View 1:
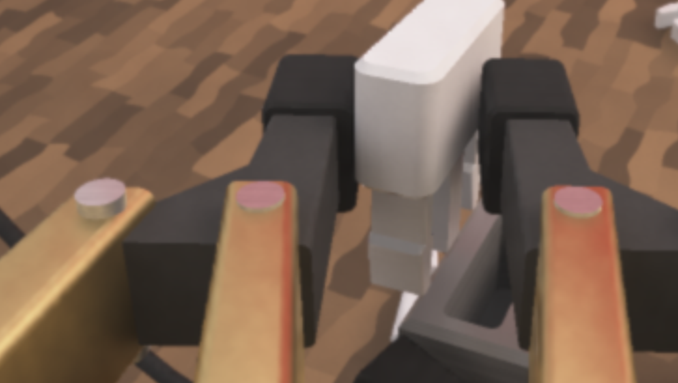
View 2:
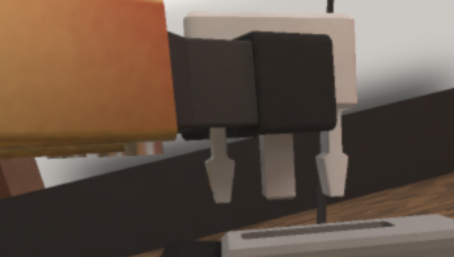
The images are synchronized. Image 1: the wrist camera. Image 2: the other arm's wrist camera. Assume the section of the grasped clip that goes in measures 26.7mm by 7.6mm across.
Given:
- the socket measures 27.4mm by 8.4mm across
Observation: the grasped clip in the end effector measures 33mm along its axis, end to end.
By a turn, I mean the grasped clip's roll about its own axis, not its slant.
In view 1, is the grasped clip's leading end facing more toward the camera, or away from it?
away
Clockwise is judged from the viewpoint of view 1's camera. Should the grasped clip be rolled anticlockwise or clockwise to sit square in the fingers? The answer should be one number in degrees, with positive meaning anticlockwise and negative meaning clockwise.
20
